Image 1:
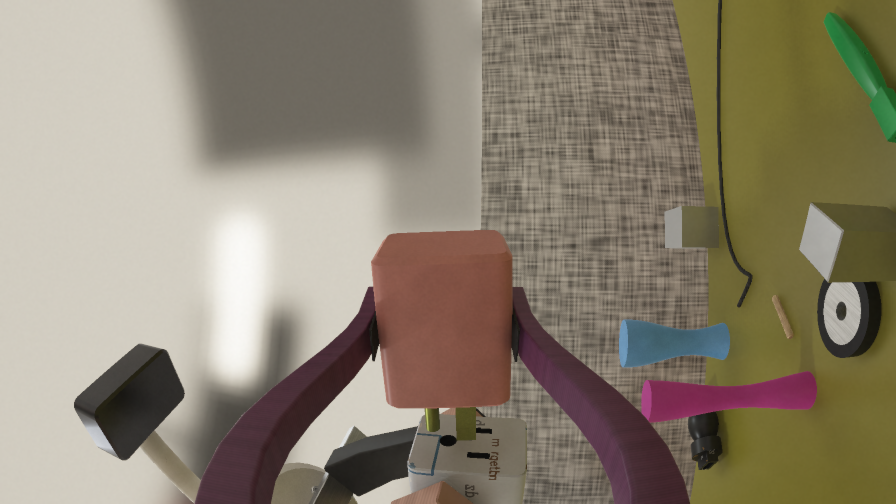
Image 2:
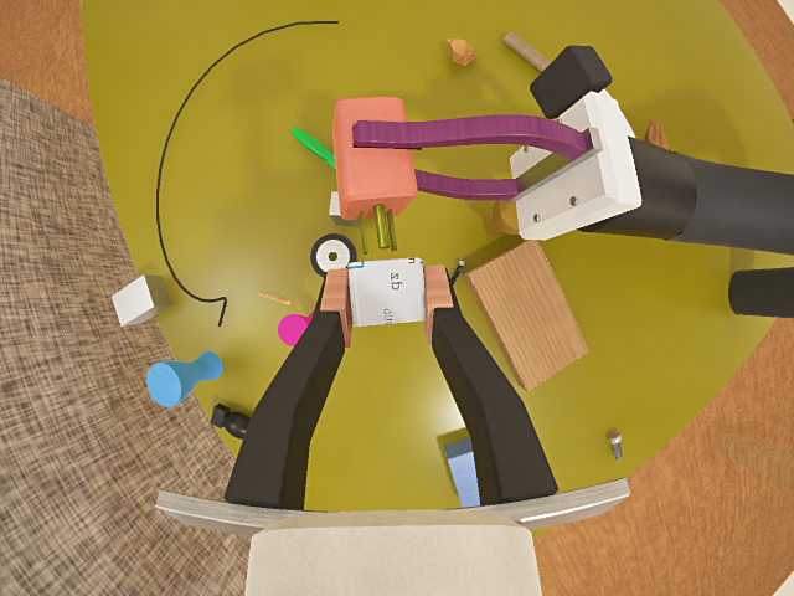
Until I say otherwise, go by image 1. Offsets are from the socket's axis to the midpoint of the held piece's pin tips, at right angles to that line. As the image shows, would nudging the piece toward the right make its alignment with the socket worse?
No
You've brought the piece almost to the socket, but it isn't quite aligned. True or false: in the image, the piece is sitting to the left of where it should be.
True
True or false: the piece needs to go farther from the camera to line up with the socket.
False
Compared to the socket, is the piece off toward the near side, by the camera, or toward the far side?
Toward the far side, 1 mm.
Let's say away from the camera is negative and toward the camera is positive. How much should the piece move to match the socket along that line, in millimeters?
+1 mm
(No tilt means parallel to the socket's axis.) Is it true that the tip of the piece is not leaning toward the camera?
No
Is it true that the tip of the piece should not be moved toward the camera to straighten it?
Yes
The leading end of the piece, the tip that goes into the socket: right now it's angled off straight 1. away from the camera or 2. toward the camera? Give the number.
2
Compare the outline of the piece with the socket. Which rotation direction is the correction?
Clockwise
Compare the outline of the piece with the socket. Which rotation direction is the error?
Counterclockwise
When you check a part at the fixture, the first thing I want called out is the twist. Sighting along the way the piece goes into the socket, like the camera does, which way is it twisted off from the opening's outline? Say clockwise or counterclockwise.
counterclockwise
